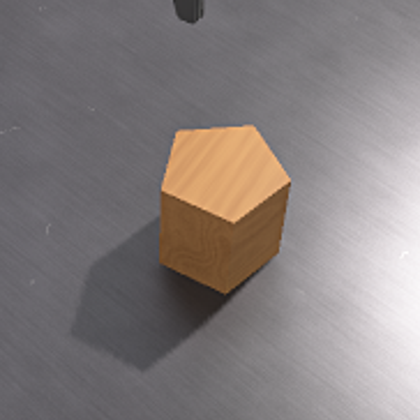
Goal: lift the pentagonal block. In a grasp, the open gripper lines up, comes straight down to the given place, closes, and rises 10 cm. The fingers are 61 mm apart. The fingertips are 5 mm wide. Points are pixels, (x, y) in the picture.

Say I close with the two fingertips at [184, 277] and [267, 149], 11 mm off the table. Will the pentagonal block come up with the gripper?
Yes.
